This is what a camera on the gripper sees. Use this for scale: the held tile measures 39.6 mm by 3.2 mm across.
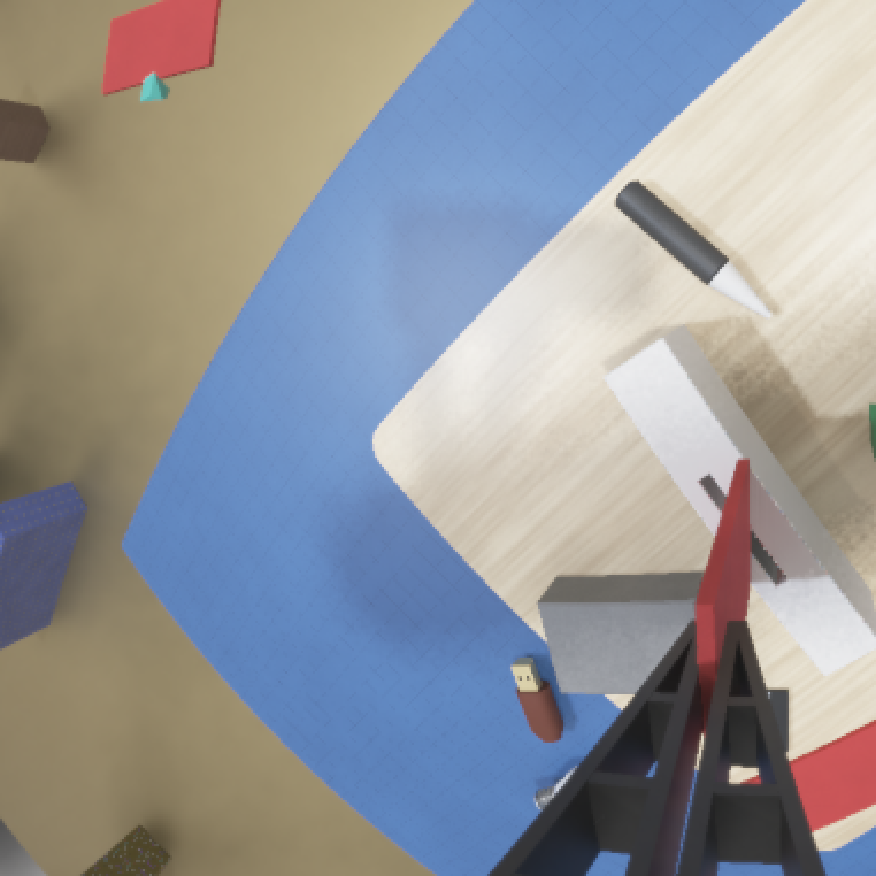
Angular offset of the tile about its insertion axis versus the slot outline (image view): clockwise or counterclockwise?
clockwise
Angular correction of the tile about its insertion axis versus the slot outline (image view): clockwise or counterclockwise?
counterclockwise
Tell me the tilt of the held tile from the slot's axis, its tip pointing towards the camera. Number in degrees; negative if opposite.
0.0
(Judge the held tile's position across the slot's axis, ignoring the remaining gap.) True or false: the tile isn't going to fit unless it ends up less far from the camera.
False
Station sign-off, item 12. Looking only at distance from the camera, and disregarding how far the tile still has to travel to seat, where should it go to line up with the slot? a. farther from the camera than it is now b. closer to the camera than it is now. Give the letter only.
a
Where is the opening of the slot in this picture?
(743, 532)
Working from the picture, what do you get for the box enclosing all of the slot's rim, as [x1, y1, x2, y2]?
[698, 473, 787, 586]
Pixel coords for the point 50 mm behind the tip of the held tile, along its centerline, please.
(729, 600)
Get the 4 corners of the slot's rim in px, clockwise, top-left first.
(698, 480), (709, 473), (787, 580), (776, 586)
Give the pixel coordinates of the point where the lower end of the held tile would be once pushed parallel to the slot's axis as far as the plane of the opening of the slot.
(744, 522)
